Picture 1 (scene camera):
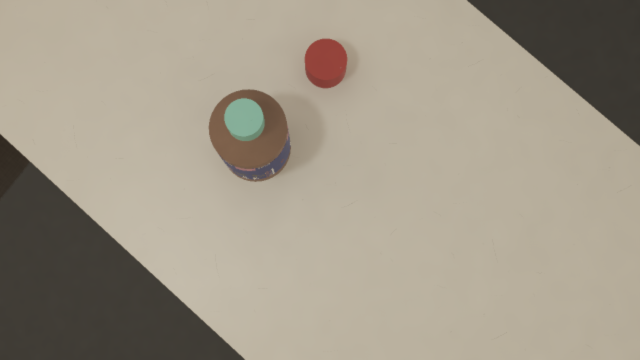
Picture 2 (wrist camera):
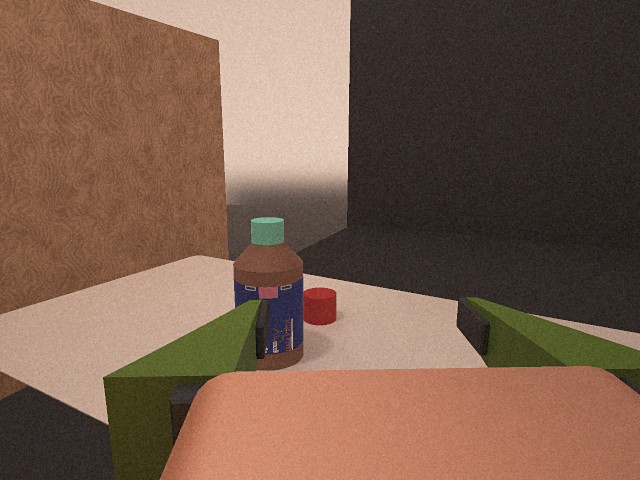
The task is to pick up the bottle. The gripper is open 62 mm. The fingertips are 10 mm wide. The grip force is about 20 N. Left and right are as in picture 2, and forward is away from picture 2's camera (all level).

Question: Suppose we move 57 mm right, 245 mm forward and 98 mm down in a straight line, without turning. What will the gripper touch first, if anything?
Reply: Nothing
